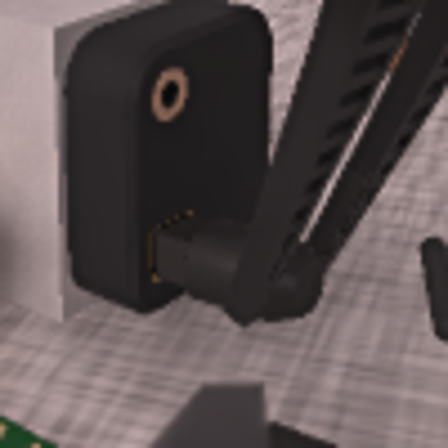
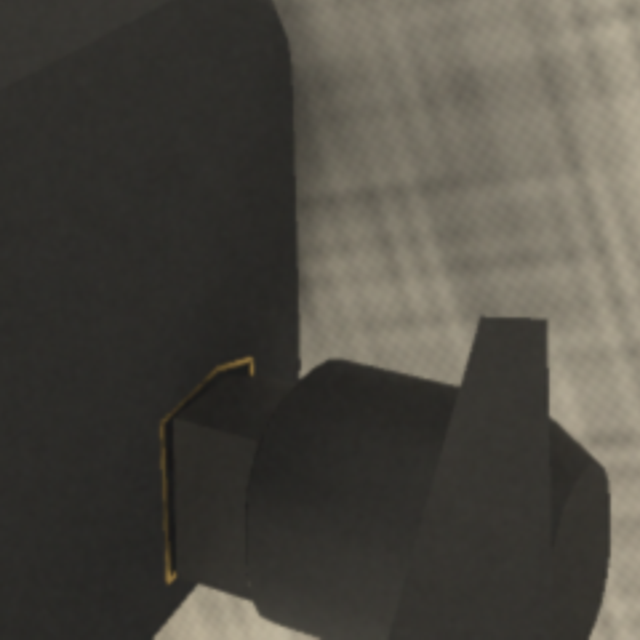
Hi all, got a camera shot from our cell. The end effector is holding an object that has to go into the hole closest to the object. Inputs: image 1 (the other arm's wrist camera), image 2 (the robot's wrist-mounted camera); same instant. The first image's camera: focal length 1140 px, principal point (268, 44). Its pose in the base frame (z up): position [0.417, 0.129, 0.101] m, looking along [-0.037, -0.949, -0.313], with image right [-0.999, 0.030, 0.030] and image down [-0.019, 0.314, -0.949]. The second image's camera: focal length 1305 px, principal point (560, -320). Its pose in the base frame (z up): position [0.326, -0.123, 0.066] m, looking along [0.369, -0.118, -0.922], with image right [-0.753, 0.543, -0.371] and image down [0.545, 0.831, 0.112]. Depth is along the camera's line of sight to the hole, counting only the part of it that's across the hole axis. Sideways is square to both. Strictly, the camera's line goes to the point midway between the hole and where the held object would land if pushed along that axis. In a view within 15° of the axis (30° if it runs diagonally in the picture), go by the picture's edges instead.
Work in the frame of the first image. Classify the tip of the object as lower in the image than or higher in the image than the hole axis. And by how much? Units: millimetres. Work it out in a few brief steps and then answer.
Leading end at (171, 247), hole at (169, 247)
Gap along the axis ≈ 0.7 mm
Pushed straight in, it lands at (168, 246)
Its miss has a component of 0.5 px toward the top of the picture
Scale that way ≈ 4.62 px/mm
Offset = 0.5 / 4.62 = 0.1 mm
=> 0.1 mm higher

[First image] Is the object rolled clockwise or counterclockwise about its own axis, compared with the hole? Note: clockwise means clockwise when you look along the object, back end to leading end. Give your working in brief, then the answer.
Across its leading end, its midline runs from (170, 271) to (172, 223)
Matched to the hole, that would run from (172, 270) to (170, 224)
So it's rolled about 6° clockwise
=> Clockwise

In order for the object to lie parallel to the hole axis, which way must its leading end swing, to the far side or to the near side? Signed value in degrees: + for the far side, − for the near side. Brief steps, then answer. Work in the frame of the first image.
If it were straight, the object would be seen about 57° from end-on
It's seen about 59° from end-on
Its back end leans 59 - 57 = 2° to the far side, so its leading end points to the near side
=> +2
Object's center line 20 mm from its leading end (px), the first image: (249, 269)
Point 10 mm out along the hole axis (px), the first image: (205, 260)
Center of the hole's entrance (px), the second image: (210, 454)
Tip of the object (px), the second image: (216, 458)
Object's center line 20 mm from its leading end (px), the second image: (415, 515)
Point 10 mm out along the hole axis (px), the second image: (308, 484)
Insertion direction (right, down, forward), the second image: [-0.93, -0.04, 0.37]
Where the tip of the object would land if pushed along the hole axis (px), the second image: (209, 456)

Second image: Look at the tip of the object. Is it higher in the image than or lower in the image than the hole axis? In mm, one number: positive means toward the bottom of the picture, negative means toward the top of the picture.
+0.2

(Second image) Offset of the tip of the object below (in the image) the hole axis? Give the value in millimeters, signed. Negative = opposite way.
+0.2
